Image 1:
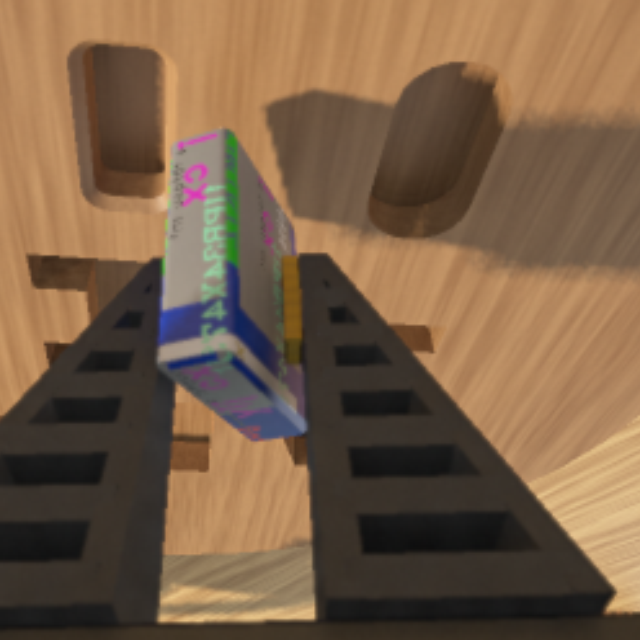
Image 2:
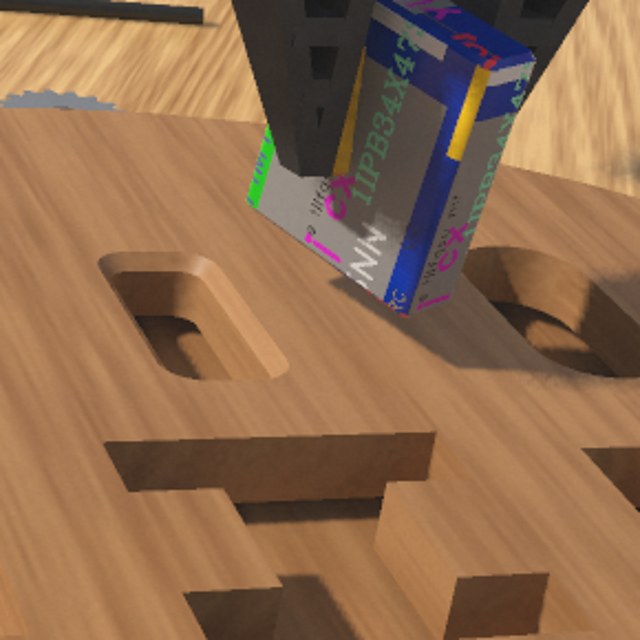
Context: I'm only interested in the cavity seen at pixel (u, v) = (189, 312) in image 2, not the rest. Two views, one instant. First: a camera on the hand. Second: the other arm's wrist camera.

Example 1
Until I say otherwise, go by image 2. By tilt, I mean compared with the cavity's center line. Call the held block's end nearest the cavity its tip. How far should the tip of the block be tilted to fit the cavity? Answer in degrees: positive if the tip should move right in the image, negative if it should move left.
+6°
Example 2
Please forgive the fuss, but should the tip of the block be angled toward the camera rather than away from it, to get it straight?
Yes
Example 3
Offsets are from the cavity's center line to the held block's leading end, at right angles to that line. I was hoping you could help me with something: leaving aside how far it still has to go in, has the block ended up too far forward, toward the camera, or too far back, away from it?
back
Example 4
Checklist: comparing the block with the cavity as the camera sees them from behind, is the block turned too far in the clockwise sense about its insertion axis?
No
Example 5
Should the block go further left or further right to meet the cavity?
left
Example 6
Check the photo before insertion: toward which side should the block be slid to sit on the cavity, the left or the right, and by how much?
The left, 15.8 mm
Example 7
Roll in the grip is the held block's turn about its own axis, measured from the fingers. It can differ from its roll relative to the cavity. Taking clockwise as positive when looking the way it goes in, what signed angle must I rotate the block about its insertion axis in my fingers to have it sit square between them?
20°
